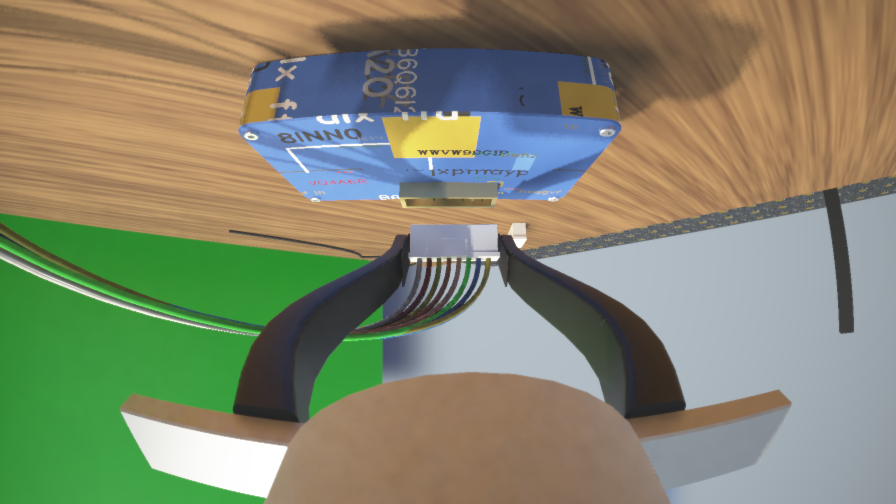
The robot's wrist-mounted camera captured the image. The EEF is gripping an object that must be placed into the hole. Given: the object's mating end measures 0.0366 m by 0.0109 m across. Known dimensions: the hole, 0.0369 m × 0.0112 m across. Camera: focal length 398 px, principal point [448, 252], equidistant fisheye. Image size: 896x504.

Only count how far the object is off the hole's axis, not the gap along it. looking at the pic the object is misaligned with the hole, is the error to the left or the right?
to the right
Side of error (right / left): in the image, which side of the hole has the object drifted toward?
Right
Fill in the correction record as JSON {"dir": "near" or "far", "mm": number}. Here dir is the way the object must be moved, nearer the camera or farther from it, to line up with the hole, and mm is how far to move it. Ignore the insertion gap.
{"dir": "near", "mm": 4.7}
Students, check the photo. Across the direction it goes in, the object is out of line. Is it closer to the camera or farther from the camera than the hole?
Farther
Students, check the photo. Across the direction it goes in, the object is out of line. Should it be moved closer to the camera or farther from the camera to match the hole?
Closer
